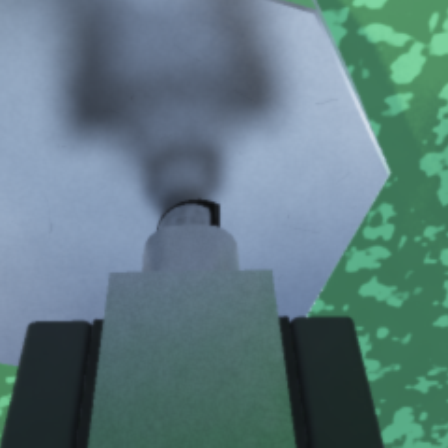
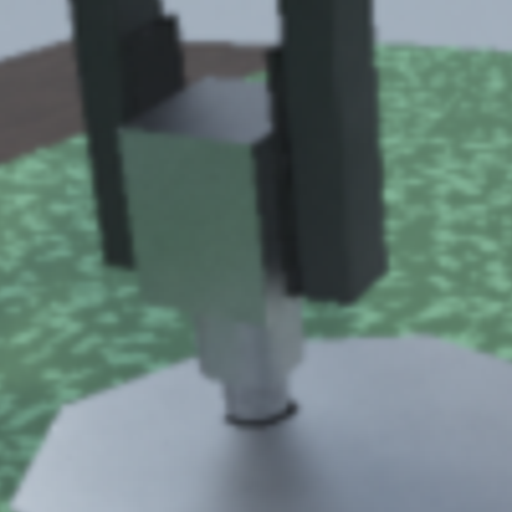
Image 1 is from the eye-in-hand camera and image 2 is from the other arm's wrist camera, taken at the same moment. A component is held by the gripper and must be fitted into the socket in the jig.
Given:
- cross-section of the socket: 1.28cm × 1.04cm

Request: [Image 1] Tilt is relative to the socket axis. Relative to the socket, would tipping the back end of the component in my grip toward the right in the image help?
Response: Yes
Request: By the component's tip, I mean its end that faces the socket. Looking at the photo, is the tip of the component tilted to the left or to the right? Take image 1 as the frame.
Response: To the right.
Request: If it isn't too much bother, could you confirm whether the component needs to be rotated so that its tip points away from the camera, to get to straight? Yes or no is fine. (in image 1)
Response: No
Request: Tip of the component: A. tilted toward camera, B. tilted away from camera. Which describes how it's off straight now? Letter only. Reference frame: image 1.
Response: B
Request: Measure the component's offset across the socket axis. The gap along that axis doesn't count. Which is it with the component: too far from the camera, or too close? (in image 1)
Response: Too close to the camera, 2.2 mm.
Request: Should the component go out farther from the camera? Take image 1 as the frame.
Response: Yes
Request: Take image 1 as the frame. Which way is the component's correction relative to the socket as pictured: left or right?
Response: Right
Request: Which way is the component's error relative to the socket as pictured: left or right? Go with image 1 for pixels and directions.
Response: Left
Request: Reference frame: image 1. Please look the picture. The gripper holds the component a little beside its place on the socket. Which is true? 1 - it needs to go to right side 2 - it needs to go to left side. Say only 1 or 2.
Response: 1
